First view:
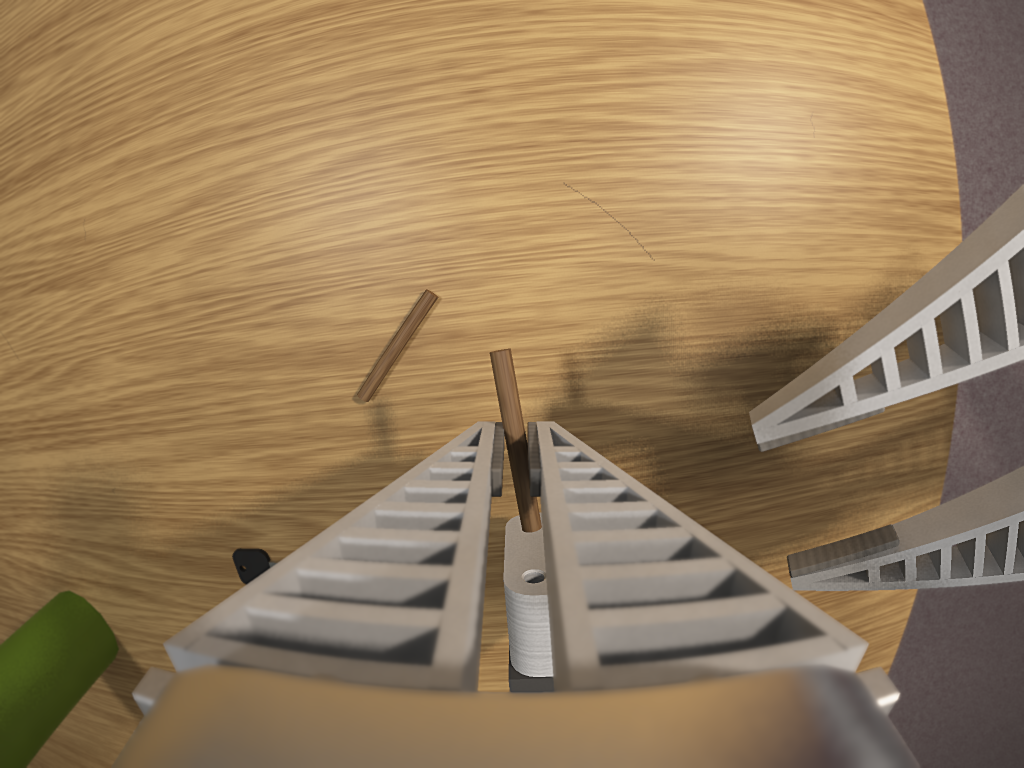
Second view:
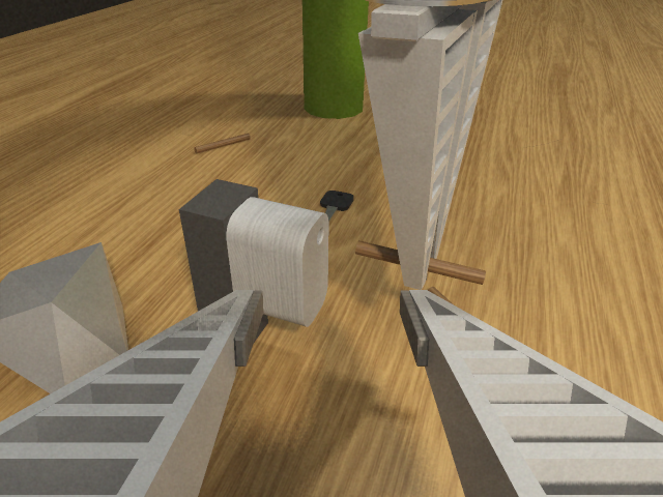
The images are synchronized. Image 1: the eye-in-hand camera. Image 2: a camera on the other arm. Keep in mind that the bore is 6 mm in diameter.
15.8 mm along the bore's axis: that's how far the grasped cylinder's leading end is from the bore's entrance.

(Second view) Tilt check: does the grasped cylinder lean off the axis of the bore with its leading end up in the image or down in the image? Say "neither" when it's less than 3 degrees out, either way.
neither

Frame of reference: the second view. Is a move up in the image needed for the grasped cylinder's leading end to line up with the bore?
yes

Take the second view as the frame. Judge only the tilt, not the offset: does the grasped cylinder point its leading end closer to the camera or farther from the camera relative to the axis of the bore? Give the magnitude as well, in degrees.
closer, 8.3 degrees

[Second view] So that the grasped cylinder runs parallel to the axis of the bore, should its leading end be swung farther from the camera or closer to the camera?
farther
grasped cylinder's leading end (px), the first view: [532, 528]
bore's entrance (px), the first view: [534, 576]
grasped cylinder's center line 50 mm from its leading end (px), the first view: [500, 351]
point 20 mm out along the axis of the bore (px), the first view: [531, 517]
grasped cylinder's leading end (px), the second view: [357, 247]
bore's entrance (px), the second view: [320, 236]
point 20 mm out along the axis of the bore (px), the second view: [367, 247]
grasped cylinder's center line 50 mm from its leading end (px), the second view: [483, 277]
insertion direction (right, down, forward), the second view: [-0.93, -0.23, 0.29]
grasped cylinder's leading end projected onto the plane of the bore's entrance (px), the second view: [320, 238]
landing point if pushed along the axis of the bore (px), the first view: [534, 574]
